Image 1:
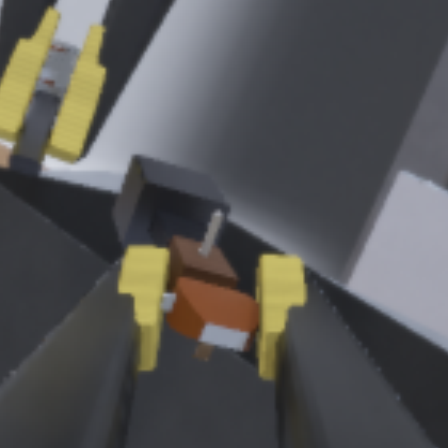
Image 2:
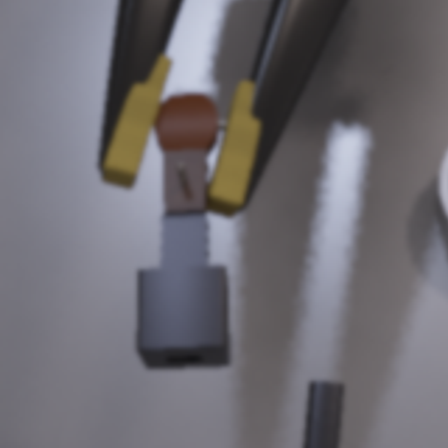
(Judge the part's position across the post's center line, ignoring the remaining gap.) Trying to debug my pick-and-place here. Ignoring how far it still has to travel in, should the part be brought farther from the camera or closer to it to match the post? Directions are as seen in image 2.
Farther
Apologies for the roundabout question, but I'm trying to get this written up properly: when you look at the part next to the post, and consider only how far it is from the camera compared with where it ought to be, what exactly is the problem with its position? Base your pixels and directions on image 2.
It's too close to the camera
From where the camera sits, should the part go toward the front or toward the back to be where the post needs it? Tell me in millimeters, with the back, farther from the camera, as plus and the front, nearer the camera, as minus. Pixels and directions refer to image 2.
+1.4 mm
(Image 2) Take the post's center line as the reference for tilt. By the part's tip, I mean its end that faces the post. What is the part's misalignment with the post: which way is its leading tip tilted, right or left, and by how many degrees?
Right, 8 degrees
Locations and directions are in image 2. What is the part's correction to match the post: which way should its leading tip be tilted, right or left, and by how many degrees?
Left, 8 degrees
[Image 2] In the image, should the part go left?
No
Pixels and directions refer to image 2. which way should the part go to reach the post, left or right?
right
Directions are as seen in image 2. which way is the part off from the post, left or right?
left
